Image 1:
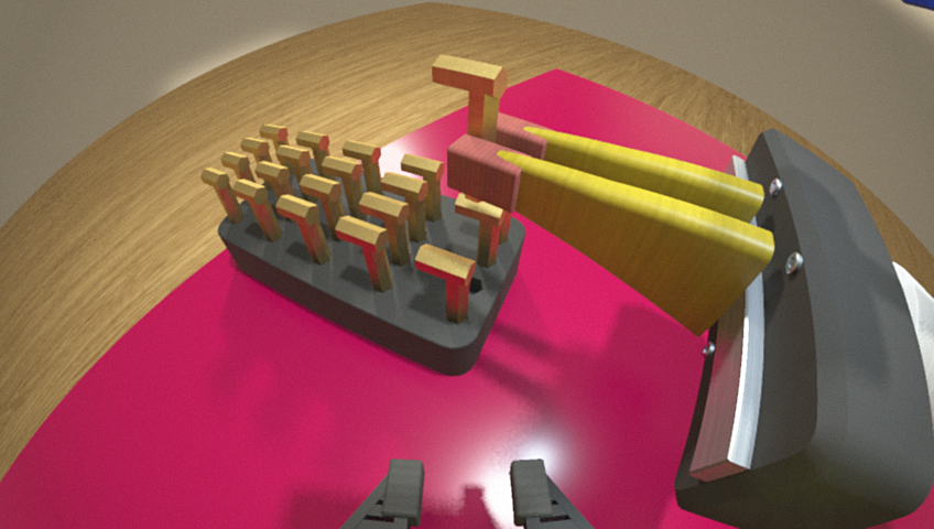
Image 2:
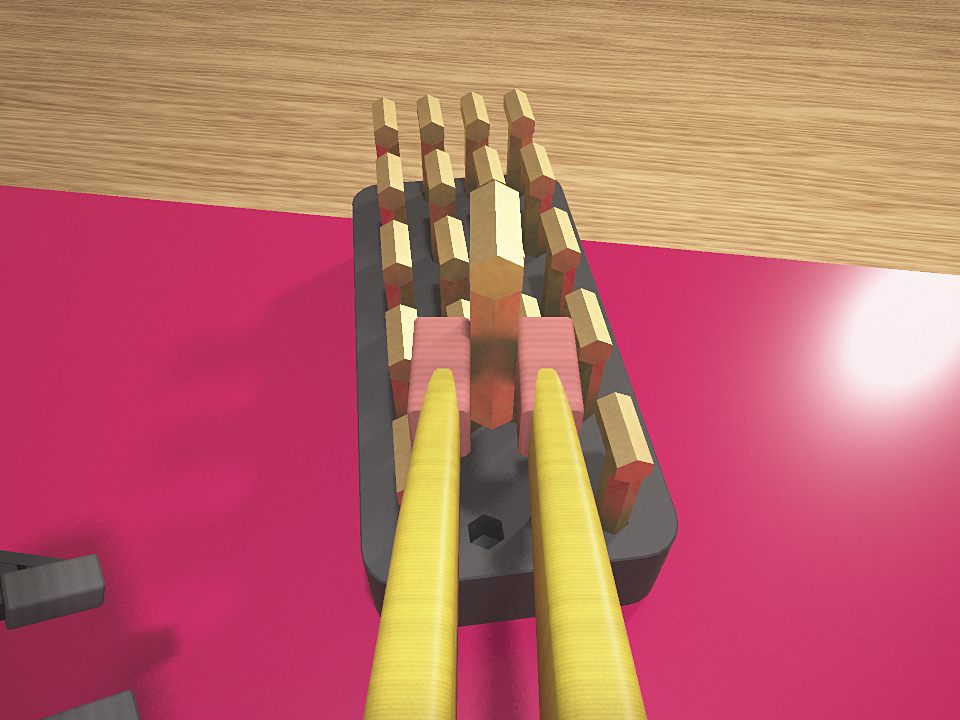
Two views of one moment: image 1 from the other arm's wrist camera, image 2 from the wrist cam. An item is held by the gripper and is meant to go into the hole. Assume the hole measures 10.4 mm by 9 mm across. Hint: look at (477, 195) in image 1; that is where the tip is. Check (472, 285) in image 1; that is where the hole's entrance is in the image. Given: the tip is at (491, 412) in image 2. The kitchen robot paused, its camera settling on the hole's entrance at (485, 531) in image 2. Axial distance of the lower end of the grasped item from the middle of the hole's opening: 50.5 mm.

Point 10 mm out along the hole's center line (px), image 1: (473, 271)
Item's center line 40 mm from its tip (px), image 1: (484, 85)
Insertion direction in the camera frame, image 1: [-0.03, 0.64, 0.77]
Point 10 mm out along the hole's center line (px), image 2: (486, 512)
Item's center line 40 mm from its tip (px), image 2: (495, 266)
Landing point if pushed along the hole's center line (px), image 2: (488, 527)
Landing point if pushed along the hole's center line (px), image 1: (470, 283)

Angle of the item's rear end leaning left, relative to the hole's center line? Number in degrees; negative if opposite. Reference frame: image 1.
0.0

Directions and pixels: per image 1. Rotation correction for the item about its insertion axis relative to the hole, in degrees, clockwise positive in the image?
-7.4

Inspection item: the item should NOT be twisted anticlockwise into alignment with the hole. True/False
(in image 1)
False

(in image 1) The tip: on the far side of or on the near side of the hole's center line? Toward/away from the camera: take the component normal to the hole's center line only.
Far side

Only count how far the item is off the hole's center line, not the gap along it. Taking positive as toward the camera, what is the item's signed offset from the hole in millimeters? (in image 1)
-1 mm
